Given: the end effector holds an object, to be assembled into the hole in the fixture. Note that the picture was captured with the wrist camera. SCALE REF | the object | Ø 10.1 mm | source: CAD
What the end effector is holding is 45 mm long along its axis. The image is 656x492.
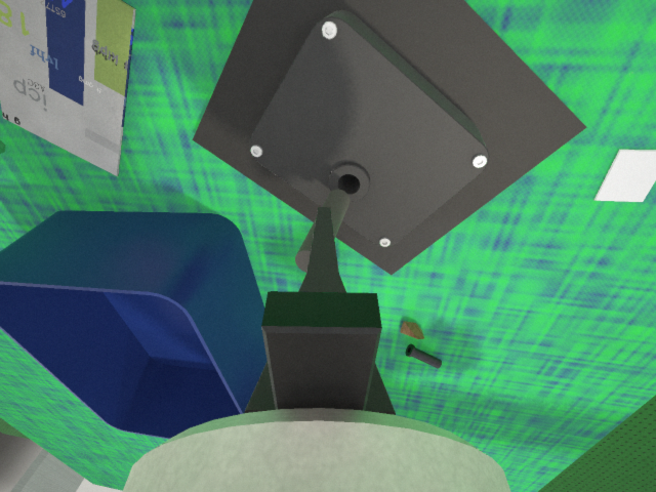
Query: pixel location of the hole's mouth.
(348, 184)

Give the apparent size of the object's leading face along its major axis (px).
22

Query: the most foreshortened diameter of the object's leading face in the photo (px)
19

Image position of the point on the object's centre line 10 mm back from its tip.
(333, 210)

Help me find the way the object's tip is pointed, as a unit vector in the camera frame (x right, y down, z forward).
[0.25, -0.58, 0.77]

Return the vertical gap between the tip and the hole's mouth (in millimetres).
7.9

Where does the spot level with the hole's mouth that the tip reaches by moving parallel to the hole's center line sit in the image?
(341, 190)

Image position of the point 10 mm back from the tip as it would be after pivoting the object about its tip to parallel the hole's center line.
(335, 211)

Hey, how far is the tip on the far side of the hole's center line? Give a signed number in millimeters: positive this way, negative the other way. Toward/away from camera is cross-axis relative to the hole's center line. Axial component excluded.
+4.1

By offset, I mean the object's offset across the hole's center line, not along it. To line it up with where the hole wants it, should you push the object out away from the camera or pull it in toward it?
Pull in
